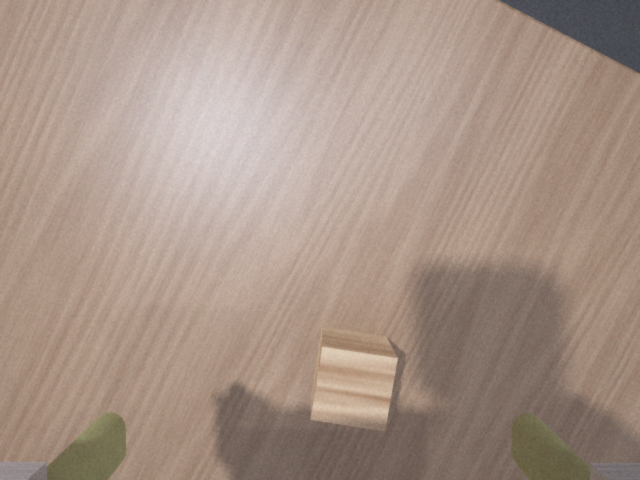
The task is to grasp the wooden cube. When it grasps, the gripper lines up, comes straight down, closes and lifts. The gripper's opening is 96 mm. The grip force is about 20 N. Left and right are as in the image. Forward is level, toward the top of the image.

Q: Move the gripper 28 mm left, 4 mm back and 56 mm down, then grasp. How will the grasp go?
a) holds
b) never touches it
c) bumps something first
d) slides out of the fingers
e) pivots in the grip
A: c

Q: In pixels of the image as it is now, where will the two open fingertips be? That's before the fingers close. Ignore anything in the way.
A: (118, 369) and (371, 369)

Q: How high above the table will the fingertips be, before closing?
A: 18 mm

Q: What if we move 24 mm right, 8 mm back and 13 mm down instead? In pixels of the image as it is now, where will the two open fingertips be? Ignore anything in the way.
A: (234, 438) and (572, 438)

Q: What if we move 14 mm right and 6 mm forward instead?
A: (183, 410) and (564, 411)

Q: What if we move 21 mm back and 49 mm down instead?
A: (187, 421) and (450, 422)

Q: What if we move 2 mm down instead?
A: (132, 430) and (504, 431)

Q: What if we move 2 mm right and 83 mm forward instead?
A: (125, 99) and (526, 100)
